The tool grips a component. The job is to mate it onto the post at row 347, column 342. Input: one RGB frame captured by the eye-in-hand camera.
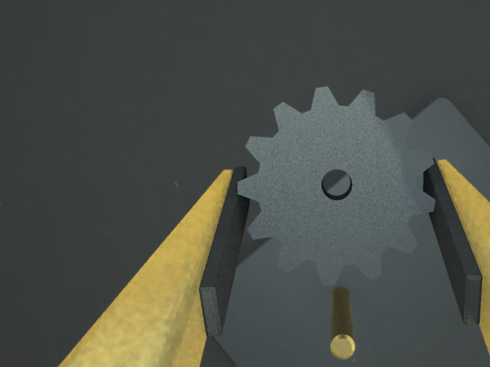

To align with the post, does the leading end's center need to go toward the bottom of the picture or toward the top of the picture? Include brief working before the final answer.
Leading end at (336, 181), post at (342, 347)
Gap along the axis ≈ 7.8 mm
Pushed straight on, it lands at (336, 180)
Its miss has a component of 167.2 px toward the top of the picture
Scale that way ≈ 4.54 px/mm
Offset = 167.2 / 4.54 = 36.8 mm
Answer: Down
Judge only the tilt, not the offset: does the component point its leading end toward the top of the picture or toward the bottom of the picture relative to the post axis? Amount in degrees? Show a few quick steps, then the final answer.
Leading end at (336, 181)
10 mm back along its center line: (336, 183)
If it were straight, that would be at (336, 183)
The difference has a component of 0.0 px toward the bottom of the picture
At about 5.14 px/mm, that's 0.0 / 5.14 = 0.0 mm
Its rear end leans asin(0.0 / 10) = 0° that way
Answer: 0°
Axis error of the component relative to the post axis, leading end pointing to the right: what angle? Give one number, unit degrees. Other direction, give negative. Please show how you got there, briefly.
Leading end at (336, 181)
10 mm back along its center line: (336, 183)
If it were straight, that would be at (336, 183)
The difference has a component of 0.0 px to the right
At about 5.12 px/mm, that's 0.0 / 5.12 = 0.0 mm
Its rear end leans asin(0.0 / 10) = 0° that way
Answer: 0
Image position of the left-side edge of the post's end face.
(333, 347)
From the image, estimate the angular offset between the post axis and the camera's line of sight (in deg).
17
